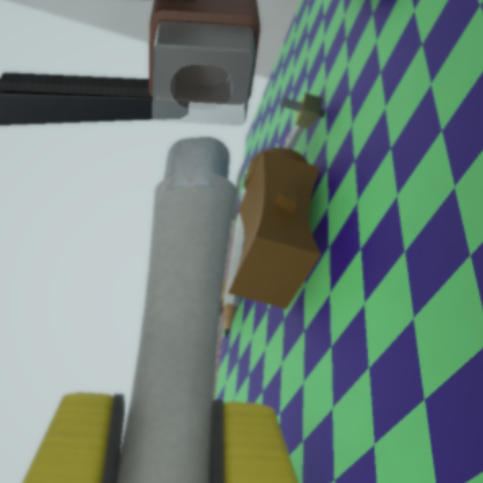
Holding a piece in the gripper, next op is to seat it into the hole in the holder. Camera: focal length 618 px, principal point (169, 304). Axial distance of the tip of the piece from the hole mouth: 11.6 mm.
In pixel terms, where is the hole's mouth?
(201, 87)
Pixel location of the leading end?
(198, 154)
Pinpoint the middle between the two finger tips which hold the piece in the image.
(168, 405)
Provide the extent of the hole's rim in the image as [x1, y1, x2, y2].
[170, 65, 232, 109]
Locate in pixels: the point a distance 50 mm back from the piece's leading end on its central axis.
(169, 420)
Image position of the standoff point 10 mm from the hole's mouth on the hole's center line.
(200, 116)
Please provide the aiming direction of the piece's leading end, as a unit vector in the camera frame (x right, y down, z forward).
[0.10, -0.80, 0.59]
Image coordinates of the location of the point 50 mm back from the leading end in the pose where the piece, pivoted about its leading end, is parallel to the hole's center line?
(191, 392)
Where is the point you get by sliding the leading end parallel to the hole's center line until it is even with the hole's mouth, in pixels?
(199, 120)
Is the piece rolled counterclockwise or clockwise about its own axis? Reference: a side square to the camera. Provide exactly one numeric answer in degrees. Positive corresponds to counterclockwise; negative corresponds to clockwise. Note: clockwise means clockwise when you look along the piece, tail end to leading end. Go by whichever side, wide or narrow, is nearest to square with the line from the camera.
+13
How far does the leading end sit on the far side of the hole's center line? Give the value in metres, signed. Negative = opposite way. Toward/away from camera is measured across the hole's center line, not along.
+0.0063
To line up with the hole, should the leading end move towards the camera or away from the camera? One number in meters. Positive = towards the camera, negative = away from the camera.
+0.0063
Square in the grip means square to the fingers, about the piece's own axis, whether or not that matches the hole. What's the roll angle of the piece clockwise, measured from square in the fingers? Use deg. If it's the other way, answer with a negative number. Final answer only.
-12
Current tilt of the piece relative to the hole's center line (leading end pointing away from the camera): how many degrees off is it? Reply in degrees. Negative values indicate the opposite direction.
-8
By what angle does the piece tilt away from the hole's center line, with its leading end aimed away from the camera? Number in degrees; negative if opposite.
-8
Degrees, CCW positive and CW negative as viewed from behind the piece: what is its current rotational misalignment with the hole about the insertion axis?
11°
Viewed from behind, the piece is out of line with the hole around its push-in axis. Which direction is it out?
Counterclockwise
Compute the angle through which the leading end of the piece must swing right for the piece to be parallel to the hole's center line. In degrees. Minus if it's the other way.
-3
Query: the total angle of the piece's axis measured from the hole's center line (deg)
8°
